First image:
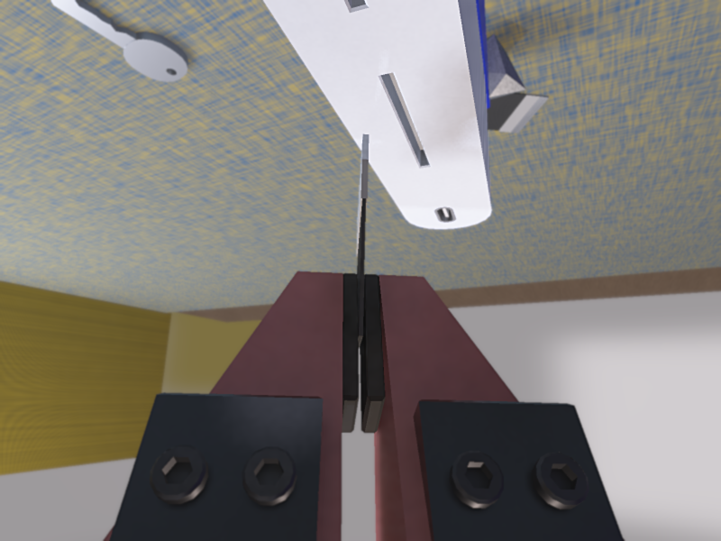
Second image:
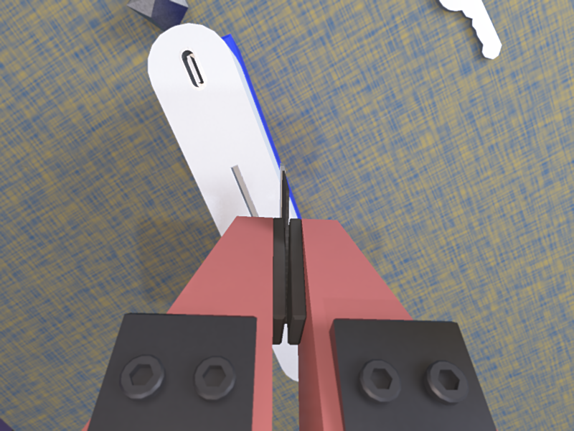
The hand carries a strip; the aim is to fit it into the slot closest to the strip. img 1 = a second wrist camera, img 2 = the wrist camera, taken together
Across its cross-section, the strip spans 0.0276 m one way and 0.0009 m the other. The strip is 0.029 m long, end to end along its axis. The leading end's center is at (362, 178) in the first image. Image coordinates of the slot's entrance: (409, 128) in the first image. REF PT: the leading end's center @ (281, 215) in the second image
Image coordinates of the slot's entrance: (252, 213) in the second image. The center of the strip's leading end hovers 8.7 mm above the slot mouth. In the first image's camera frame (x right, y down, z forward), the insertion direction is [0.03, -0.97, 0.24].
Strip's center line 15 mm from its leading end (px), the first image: (360, 260)
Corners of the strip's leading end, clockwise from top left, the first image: (362, 135), (368, 135), (362, 209), (357, 208)
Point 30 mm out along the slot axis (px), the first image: (409, 297)
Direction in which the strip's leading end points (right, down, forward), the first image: [0.03, -0.97, 0.24]
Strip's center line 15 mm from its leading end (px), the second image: (283, 235)
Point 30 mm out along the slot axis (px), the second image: (247, 255)
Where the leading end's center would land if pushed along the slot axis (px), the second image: (280, 206)
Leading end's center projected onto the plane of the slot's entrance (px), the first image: (363, 133)
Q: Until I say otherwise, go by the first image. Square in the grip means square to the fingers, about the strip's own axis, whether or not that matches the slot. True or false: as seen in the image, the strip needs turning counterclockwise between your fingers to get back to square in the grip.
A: False
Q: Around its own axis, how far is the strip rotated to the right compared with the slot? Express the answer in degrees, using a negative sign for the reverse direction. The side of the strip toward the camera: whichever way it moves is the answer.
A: 21
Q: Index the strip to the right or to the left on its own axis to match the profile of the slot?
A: Left
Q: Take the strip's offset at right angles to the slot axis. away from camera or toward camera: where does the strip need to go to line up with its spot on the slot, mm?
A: toward camera, 1.5 mm
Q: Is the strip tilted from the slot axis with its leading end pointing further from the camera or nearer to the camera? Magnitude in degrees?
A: 0 degrees
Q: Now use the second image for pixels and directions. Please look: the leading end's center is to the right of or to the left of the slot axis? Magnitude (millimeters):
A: 7.8 mm right
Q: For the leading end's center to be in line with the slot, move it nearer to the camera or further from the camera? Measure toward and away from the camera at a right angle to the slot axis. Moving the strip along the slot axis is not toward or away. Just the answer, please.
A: Further
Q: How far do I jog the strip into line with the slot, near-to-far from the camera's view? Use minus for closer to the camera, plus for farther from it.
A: +2.2 mm
